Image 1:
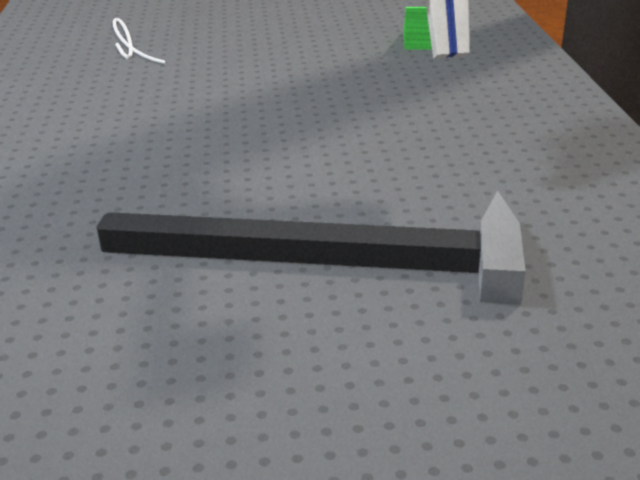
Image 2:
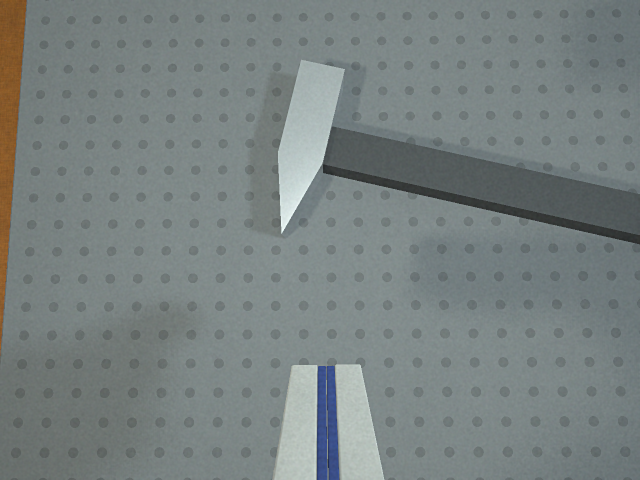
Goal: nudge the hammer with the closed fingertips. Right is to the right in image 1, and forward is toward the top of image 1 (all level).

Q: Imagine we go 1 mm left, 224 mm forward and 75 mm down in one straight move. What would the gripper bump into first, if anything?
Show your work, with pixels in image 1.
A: Path of the gripper's tip: (451, 55) to (409, 46)
Height above the table: 83 mm to 8 mm
After 226 mm, a finger hits the plastic wedge at (423, 8).
Answer: The plastic wedge
